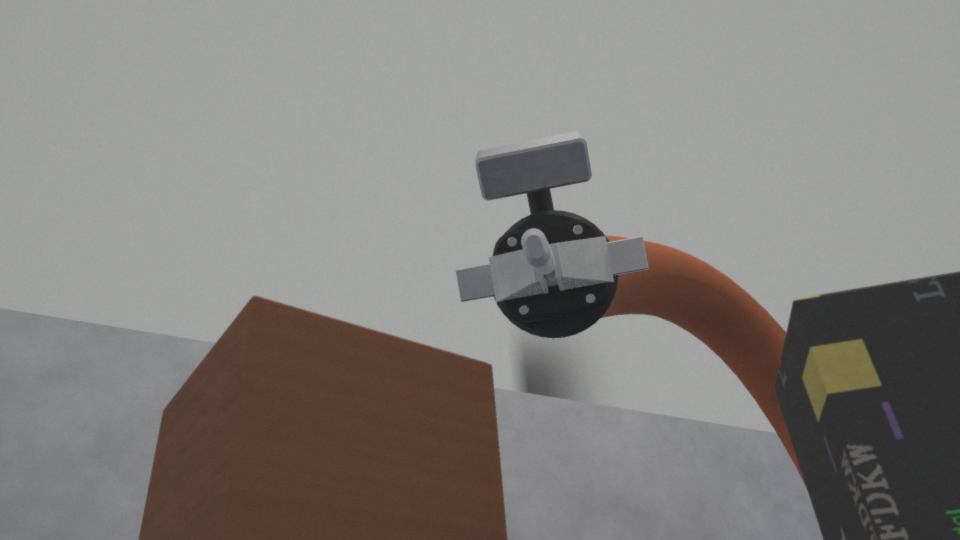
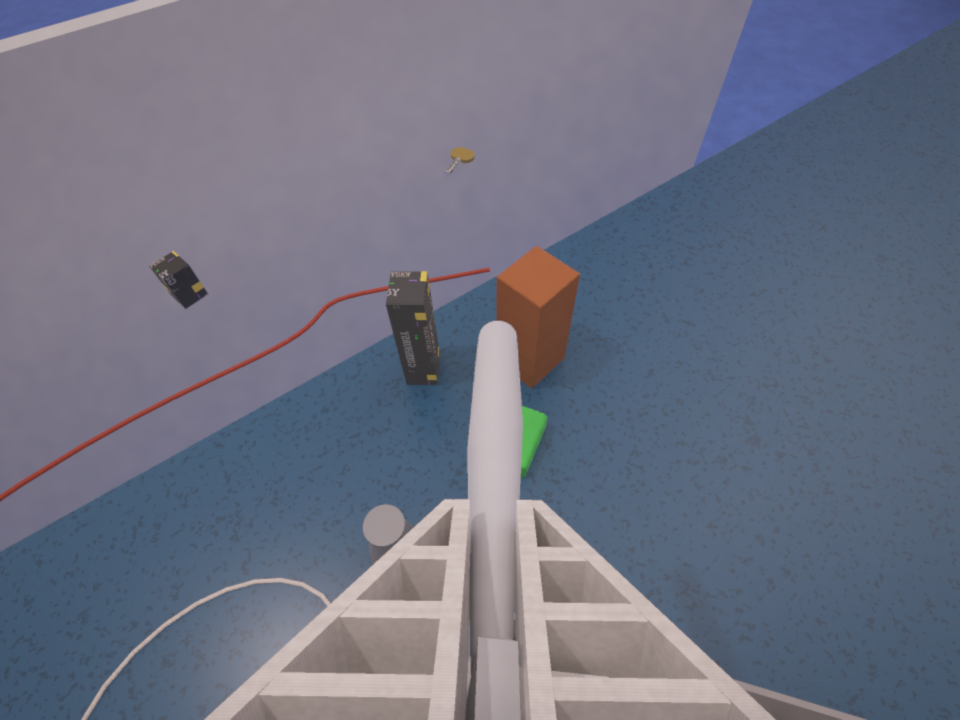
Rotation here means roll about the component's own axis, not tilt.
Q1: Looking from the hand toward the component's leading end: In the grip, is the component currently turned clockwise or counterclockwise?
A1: clockwise
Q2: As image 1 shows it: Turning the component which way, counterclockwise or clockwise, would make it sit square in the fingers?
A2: clockwise
